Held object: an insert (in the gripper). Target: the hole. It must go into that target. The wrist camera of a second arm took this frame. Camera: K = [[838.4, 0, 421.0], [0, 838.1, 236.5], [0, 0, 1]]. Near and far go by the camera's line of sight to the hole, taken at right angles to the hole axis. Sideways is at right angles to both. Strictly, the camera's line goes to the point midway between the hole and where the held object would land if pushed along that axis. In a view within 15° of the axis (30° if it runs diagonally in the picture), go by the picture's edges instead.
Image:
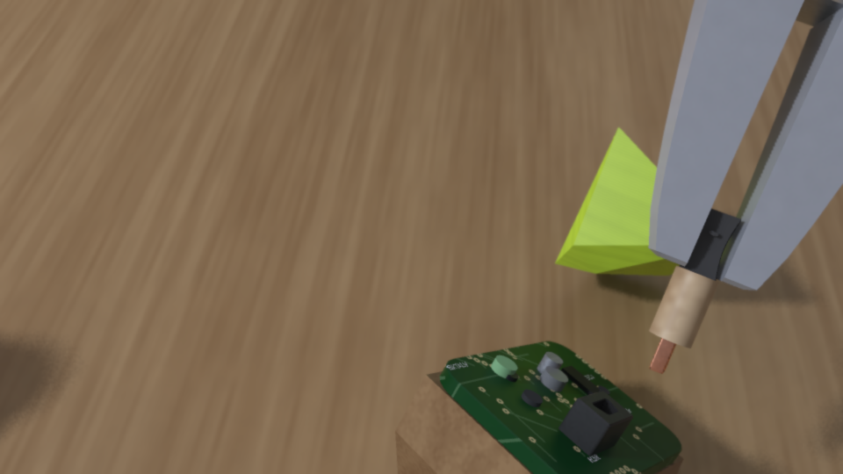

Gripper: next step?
Tilt the insert's back end 10 degrees right and 12 degrees towards the camera, pivoting on its tip. Roll it 14 degrees clockwise, as seen from its back end. Shift the insert 4 mm left and 6 mm towards the camera. Then push it straight in.
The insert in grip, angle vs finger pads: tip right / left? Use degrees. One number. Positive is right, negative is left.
0
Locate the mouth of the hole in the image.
(606,406)
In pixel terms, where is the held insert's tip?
(656,370)
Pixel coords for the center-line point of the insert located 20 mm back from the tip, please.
(695,279)
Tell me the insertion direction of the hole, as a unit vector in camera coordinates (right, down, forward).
[-0.43, 0.84, 0.33]
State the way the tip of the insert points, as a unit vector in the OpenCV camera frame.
[-0.37, 0.93, 0.08]
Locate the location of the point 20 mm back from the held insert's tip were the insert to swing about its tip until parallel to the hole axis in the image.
(710,289)
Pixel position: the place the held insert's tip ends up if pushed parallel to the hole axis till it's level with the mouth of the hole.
(630,409)
